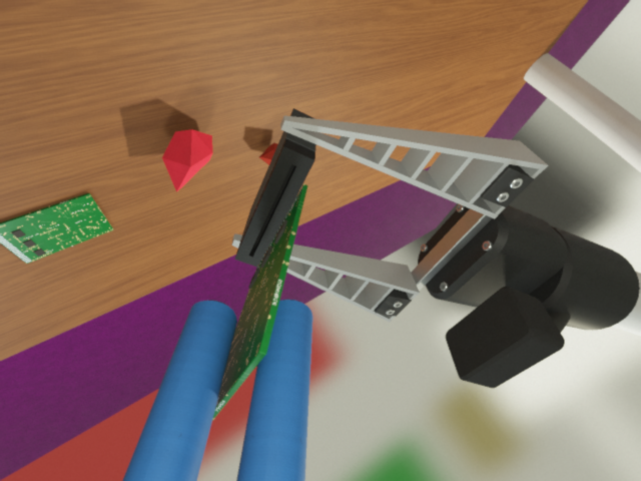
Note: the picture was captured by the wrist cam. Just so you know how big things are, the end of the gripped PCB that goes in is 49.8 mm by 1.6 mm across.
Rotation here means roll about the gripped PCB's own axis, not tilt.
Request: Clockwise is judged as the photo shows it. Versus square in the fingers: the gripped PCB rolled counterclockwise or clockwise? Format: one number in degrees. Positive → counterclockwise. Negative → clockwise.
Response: -29
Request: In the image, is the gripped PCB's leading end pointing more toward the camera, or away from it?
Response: Away
